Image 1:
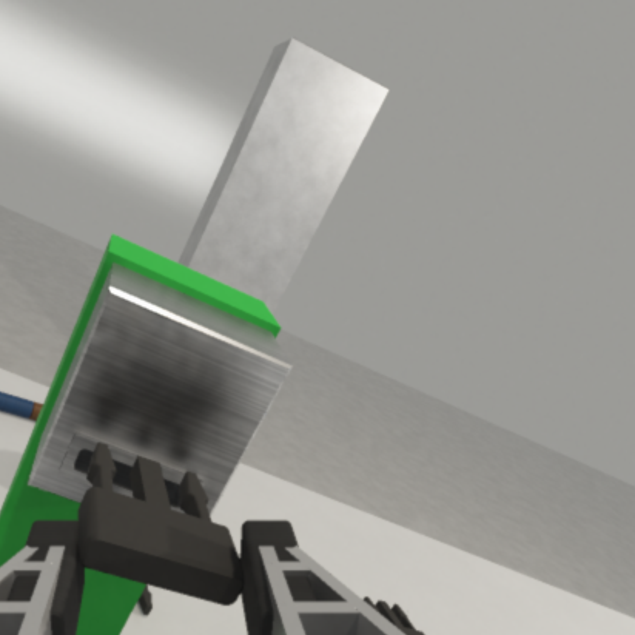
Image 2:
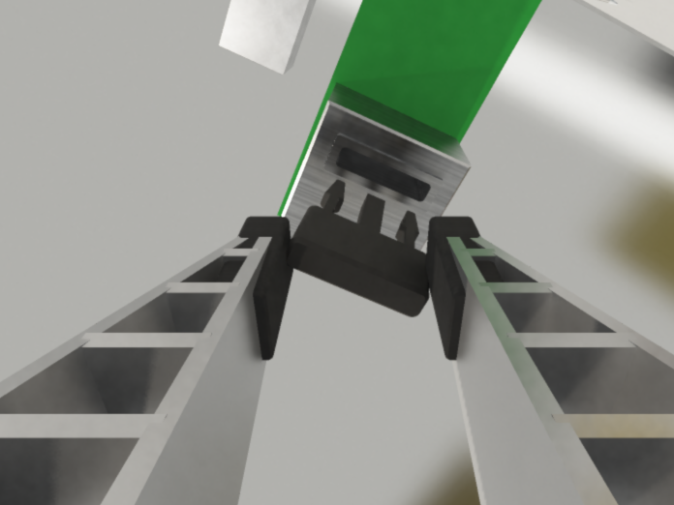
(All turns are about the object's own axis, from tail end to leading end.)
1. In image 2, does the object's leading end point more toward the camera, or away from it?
away
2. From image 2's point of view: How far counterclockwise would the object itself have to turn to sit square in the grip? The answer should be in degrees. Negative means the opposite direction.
23
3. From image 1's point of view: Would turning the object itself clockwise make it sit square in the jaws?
no
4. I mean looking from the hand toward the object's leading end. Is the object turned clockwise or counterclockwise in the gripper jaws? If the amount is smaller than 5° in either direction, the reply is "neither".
clockwise
